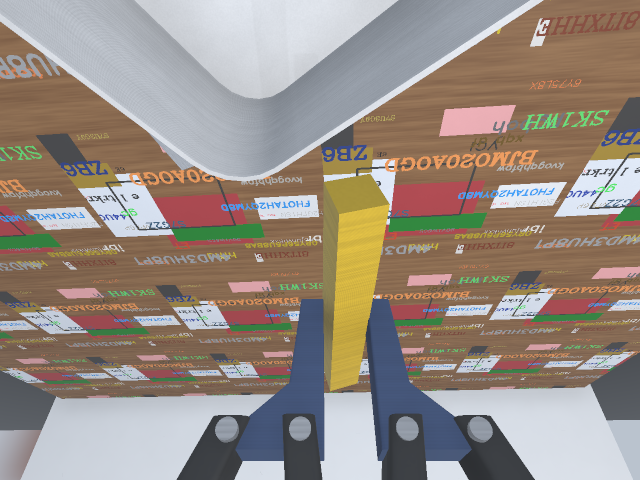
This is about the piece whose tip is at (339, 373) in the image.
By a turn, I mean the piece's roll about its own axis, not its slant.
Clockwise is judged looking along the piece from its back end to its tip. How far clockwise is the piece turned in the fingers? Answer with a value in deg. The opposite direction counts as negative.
-16
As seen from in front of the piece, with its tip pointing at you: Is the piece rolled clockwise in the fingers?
Yes
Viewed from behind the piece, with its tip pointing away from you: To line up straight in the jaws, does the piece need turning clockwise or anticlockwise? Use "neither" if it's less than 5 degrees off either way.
Clockwise
